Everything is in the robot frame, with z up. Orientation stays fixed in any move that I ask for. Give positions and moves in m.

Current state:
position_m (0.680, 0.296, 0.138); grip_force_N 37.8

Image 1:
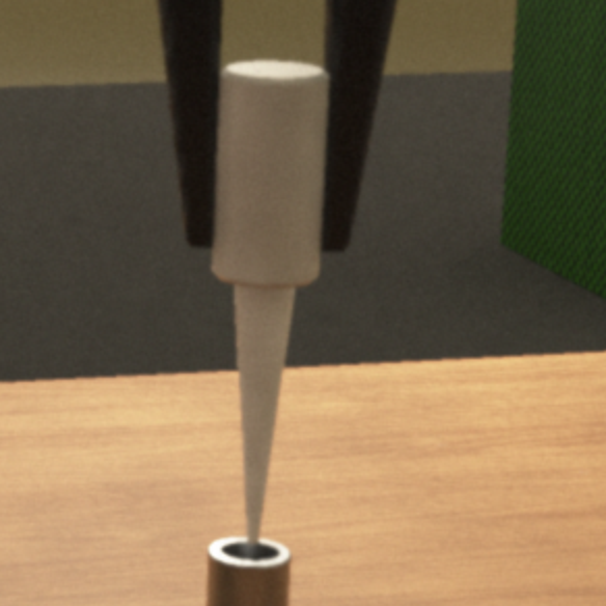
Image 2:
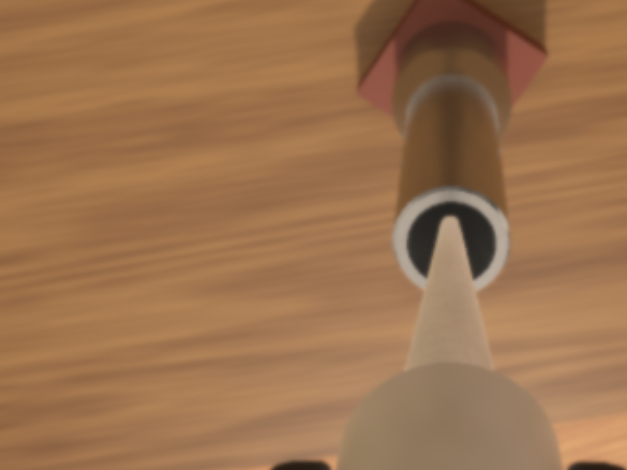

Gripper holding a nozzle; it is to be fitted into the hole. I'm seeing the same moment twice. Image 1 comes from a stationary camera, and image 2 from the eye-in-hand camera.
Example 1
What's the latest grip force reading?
37.8 N
